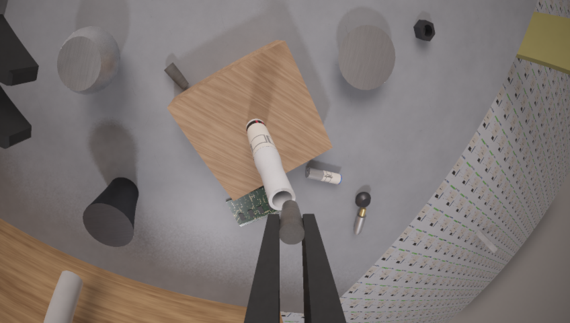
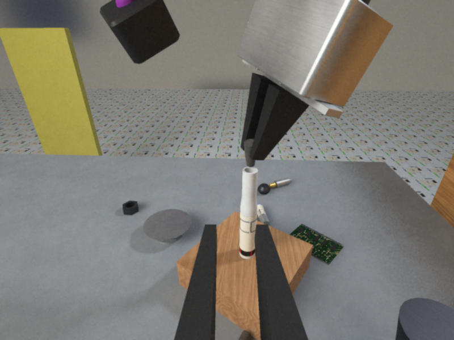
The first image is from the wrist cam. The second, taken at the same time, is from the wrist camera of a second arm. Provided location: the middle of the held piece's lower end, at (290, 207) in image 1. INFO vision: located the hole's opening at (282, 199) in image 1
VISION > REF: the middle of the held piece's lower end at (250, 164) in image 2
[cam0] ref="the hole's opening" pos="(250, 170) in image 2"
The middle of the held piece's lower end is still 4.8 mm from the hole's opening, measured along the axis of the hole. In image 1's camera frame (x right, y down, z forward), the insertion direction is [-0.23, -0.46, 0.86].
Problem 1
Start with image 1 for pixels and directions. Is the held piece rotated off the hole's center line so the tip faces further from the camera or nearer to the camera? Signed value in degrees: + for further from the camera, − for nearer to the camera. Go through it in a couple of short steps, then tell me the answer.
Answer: Tip at (290, 207)
20 mm back along its center line: (291, 224)
If it were straight, that would be at (299, 230)
The difference has a component of 6.6 px nearer to the camera
At about 1.36 px/mm, that's 6.6 / 1.36 = 4.9 mm
Its back end leans asin(4.9 / 20) = 14° that way, so its tip points further from the camera
Answer: 14
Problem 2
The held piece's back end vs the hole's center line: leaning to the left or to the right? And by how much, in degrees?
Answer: left, 9 degrees
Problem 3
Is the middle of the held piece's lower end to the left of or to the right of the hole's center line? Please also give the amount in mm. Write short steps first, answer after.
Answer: Tip at (290, 207), hole at (282, 199)
Gap along the axis ≈ 4.8 mm
Pushed straight in, it lands at (288, 202)
Its miss has a component of 4.5 px to the right
Scale that way ≈ 1.7 px/mm
Offset = 4.5 / 1.7 = 2.6 mm
Answer: right, 2.6 mm
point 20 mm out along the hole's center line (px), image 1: (290, 221)
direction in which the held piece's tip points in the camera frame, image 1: [-0.01, -0.29, 0.96]
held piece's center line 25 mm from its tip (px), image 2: (250, 145)
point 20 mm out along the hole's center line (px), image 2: (250, 152)
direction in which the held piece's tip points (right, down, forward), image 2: [0.07, 0.71, 0.70]
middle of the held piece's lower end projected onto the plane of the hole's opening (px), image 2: (250, 168)
